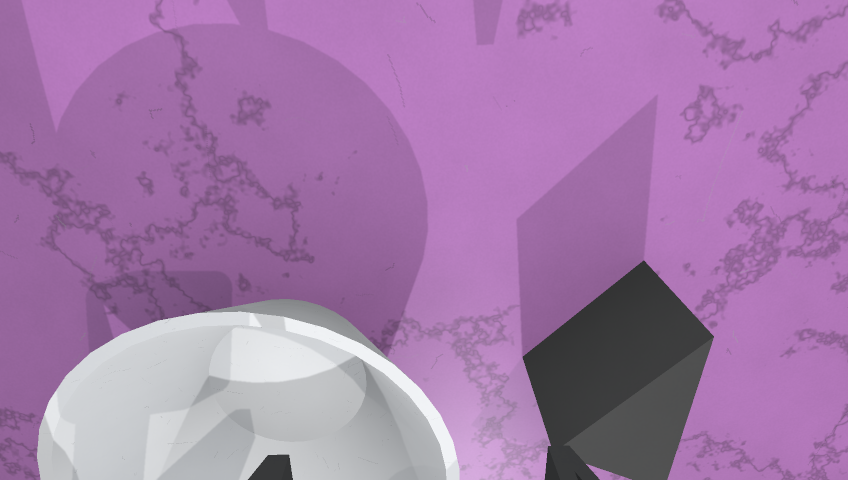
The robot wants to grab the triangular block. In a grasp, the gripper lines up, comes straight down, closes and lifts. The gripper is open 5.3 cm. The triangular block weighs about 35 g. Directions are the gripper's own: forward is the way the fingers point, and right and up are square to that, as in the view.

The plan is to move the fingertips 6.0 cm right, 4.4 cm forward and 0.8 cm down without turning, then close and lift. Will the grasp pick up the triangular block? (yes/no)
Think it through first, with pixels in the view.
Open fingertips: (533, 368) and (713, 363)
Their height above the table: 2.6 cm
Way in: clear.
The fingers overlap it by 1.7 cm from their tips.
Width at the pads: 2.6 cm
Once gripped, the pads press on it about 20° from head-on.
Weight: about 35 g
Center of mass: (613, 378), 0.8 cm horizontally from the middle of where it's gripped
The pads can hold that.
Answer: yes

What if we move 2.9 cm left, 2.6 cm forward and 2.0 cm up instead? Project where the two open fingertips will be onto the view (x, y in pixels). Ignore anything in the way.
(181, 328) and (405, 322)

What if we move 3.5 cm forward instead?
(318, 370) and (515, 364)

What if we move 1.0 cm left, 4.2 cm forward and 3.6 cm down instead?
(300, 454) and (474, 448)
